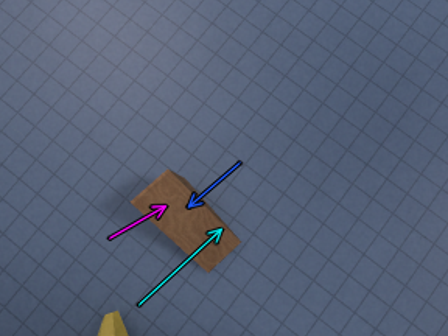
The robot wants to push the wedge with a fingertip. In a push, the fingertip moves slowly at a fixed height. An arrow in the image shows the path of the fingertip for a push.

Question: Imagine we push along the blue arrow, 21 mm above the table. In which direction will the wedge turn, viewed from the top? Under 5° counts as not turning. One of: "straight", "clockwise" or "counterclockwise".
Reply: straight
